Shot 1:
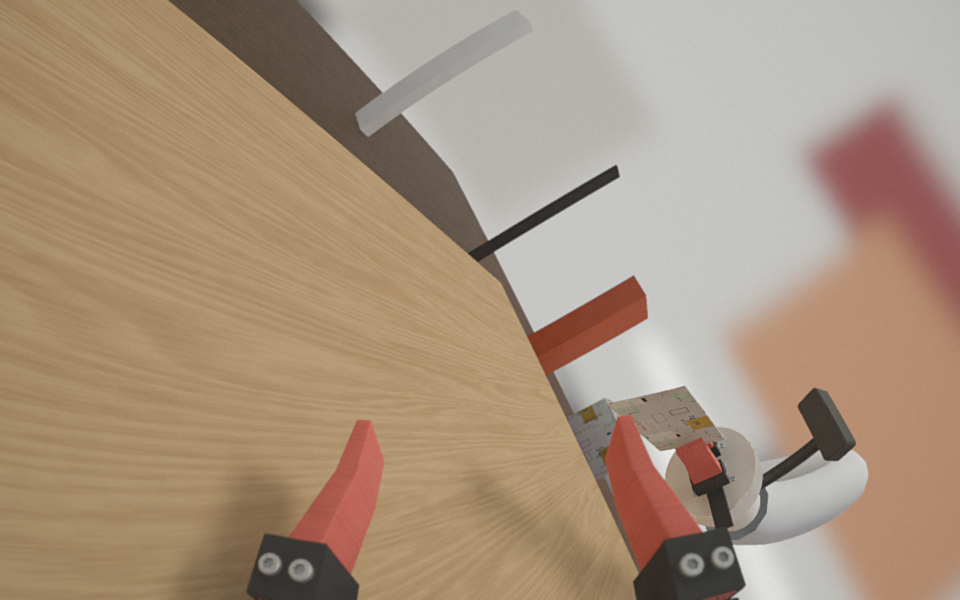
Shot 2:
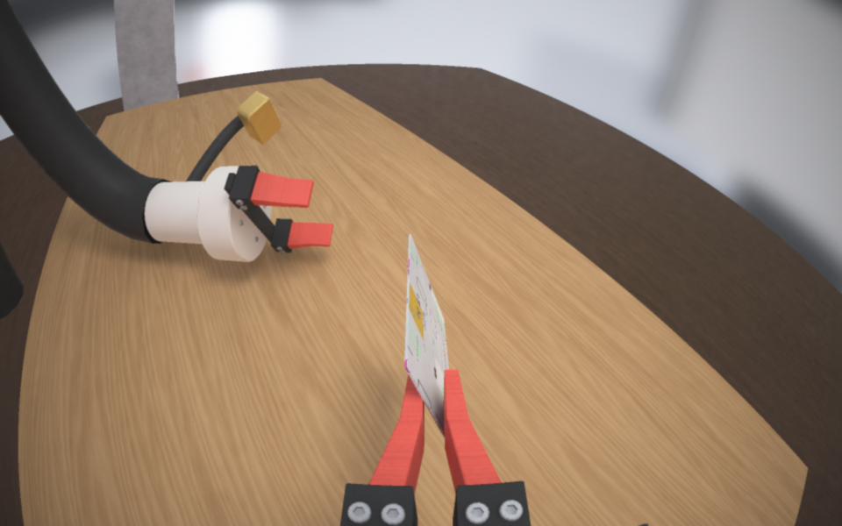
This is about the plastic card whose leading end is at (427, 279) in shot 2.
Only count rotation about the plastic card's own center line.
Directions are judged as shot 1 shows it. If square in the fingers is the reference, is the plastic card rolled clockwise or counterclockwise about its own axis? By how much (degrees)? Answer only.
Clockwise, 17.1°
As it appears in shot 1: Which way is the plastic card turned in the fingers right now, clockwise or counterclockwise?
Clockwise
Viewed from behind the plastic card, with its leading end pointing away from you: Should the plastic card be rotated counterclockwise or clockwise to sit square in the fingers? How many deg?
Clockwise, 17.1°
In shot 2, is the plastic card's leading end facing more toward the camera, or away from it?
Away
